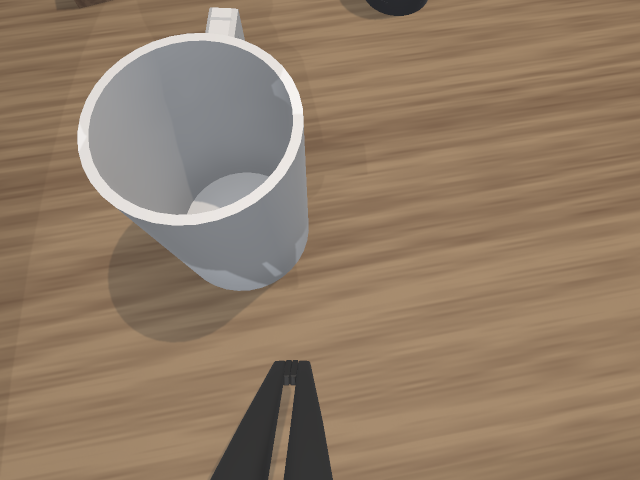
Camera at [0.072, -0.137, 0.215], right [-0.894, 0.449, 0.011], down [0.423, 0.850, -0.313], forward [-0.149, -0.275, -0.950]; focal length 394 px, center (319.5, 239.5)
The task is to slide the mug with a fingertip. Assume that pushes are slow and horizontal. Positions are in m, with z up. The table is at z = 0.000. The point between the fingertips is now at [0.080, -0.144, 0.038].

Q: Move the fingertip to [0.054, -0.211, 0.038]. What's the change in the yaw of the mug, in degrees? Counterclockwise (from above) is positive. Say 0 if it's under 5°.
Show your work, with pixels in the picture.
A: The push goes from [292, 364] to [282, 208].
In the picture, it goes mostly up.
The center of mass is at [229, 182]. Projected to the push's height, it's at [232, 188].
The push's line passes right of the center of mass.
Pushing up, right of the center of mass, turns it counterclockwise.
Answer: 16

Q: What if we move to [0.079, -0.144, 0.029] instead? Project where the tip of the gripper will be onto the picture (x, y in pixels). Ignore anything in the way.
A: [296, 362]

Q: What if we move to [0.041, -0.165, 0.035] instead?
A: [348, 283]
